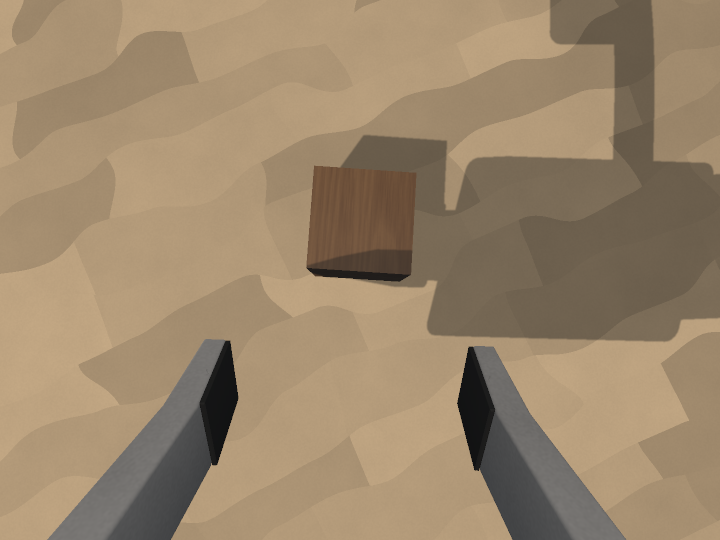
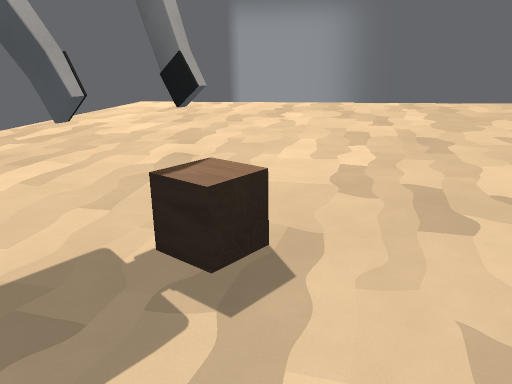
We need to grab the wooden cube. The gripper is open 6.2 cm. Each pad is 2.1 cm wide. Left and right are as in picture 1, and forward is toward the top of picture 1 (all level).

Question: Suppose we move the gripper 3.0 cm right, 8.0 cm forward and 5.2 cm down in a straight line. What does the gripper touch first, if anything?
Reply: The wooden cube
